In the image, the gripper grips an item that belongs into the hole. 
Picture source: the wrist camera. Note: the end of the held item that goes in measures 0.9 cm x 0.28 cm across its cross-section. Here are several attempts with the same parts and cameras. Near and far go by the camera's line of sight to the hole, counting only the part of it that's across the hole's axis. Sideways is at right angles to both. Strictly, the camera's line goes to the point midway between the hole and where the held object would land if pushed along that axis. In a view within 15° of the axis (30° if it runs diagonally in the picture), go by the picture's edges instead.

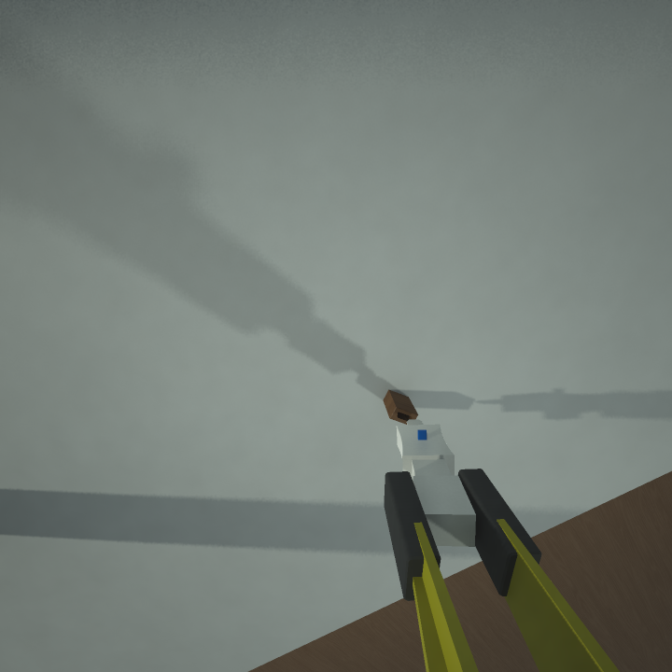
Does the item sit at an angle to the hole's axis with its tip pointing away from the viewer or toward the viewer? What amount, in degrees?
6° away
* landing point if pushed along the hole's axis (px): (411, 417)

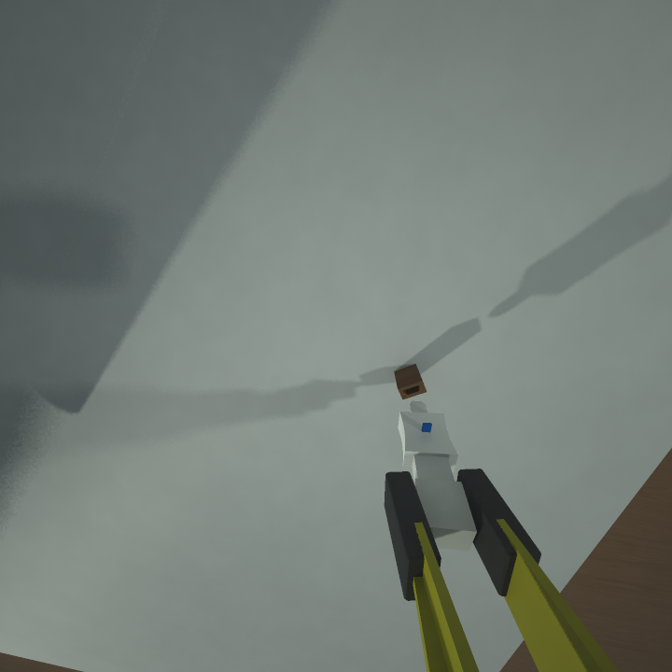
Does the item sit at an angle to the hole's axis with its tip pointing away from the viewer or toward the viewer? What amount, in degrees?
8° toward
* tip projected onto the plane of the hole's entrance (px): (414, 395)

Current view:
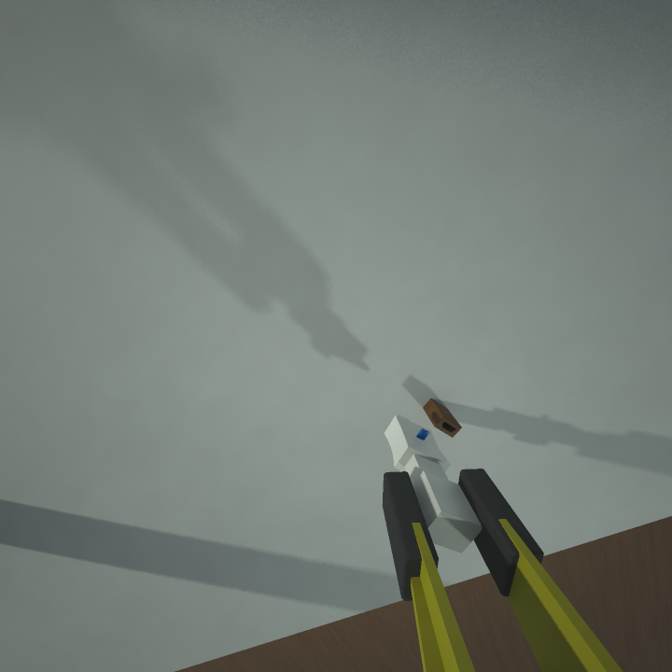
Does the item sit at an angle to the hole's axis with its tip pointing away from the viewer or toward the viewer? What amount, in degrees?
0°
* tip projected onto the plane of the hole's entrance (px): (400, 414)

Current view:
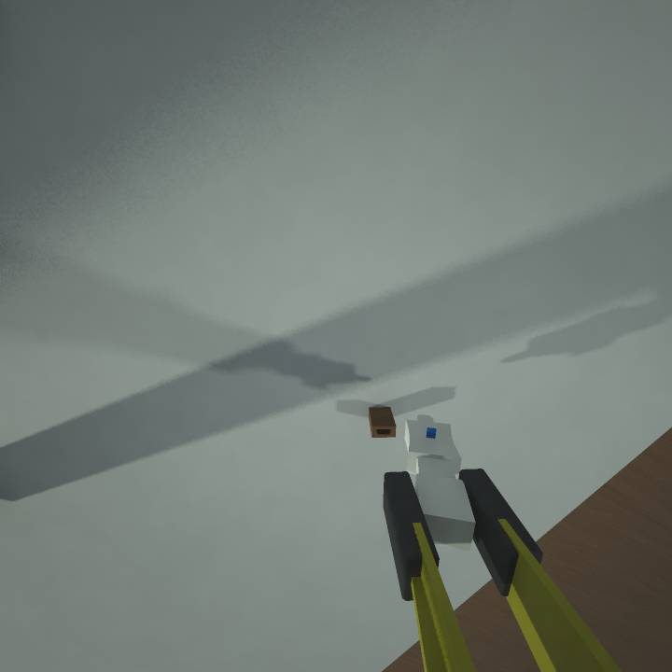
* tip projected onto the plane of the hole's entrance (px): (420, 409)

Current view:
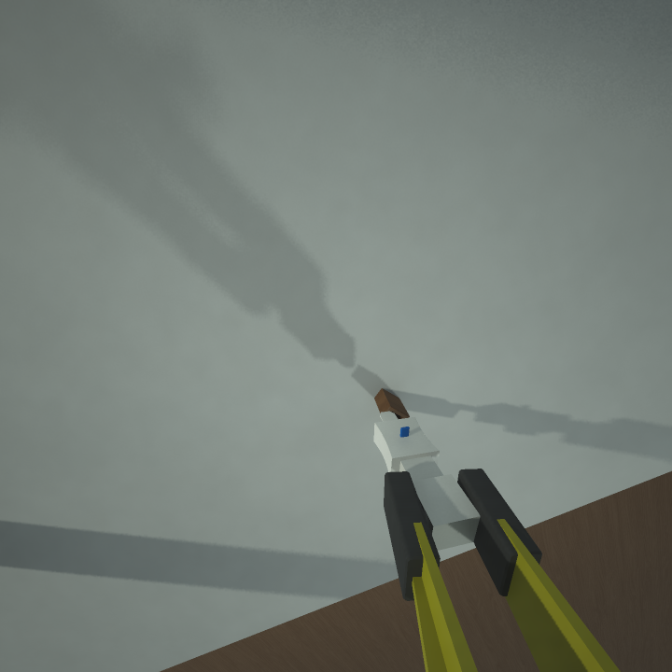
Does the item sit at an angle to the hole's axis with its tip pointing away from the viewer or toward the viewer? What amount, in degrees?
5° toward
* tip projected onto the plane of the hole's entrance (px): (384, 410)

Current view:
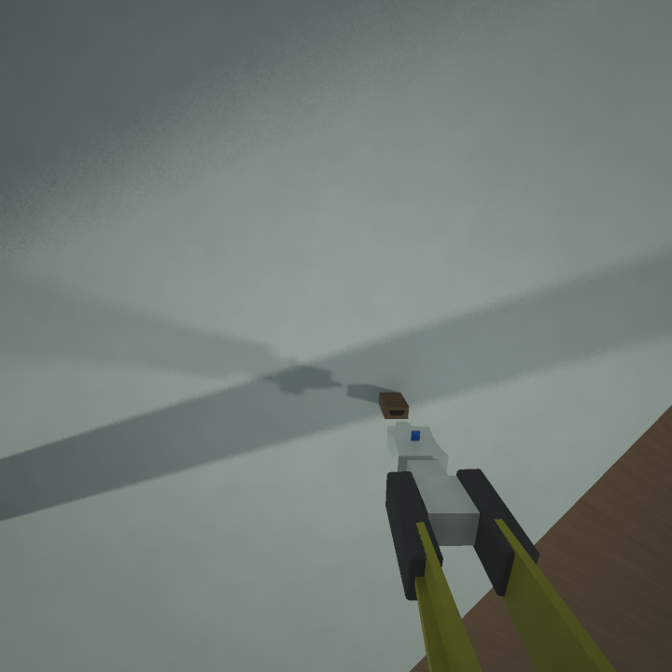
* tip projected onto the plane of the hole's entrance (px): (396, 413)

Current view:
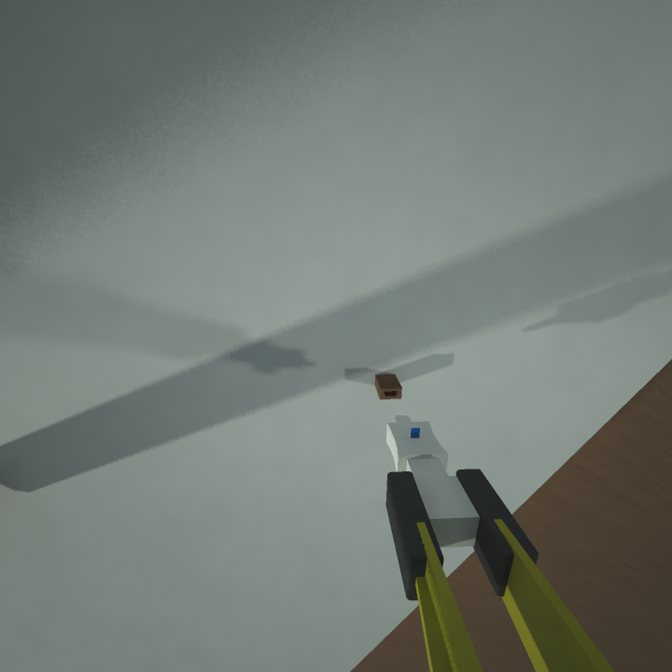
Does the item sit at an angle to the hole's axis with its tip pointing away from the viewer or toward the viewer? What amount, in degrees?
0°
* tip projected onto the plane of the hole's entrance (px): (390, 393)

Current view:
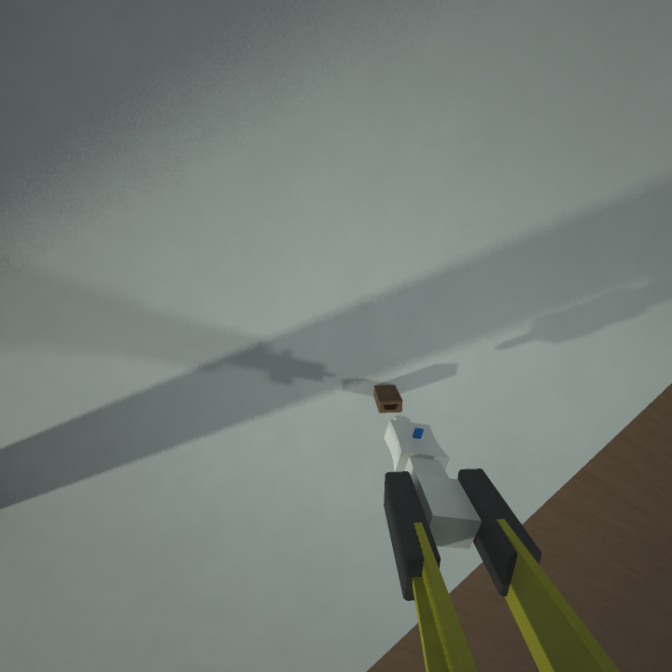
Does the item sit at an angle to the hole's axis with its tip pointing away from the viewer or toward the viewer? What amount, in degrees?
0°
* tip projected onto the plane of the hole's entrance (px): (394, 402)
